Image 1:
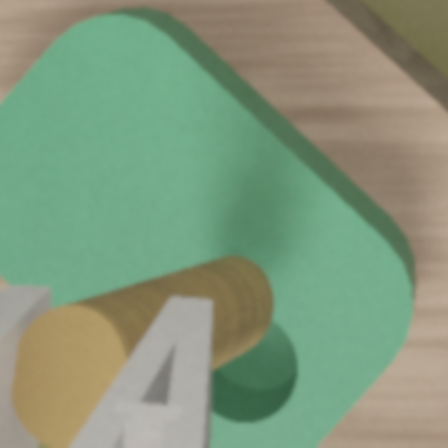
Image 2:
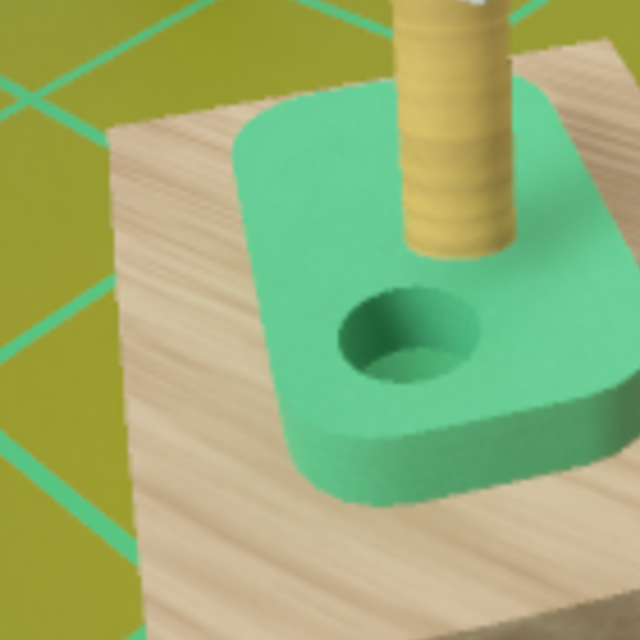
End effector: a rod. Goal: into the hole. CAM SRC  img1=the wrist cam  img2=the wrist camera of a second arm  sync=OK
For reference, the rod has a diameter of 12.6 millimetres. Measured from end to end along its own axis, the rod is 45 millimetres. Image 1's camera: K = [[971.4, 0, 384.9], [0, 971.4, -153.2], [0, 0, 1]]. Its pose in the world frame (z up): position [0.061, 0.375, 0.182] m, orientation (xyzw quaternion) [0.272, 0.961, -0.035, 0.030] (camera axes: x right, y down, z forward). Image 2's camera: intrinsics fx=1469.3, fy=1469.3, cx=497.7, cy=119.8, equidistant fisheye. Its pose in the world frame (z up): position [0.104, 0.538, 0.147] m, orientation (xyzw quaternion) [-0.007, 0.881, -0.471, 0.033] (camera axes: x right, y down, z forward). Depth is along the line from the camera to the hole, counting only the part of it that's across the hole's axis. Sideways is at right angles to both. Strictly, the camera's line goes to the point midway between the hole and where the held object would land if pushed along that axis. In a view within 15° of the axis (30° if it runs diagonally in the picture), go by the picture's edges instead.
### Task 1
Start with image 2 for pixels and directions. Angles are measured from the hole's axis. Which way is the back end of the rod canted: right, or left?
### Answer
It's canted right.

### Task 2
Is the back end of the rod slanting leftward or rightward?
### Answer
It slants rightward.

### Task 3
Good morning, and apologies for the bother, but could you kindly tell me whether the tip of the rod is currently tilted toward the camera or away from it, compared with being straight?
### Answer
Toward

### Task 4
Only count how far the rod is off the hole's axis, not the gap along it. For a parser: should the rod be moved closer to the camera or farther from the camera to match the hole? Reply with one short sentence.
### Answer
It should be moved closer to the camera.
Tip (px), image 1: [231, 303]
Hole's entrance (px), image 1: [243, 366]
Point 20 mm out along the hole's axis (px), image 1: [208, 443]
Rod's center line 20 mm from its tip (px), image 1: [172, 329]
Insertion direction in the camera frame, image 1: [0.08, 0.05, 1.00]
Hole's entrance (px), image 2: [409, 333]
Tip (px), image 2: [460, 237]
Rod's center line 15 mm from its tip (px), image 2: [455, 111]
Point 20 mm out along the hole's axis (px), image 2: [392, 188]
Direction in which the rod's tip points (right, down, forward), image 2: [0.03, 0.95, 0.31]
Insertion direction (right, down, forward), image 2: [0.05, 0.83, 0.55]
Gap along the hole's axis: 5.7 mm
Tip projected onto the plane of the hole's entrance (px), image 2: [464, 275]
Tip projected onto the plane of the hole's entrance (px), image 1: [240, 287]
